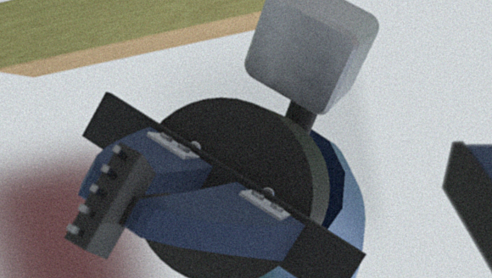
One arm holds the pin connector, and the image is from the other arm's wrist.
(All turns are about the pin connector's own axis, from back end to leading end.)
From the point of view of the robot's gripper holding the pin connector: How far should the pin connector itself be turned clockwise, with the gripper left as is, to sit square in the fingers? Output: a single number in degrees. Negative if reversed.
-5
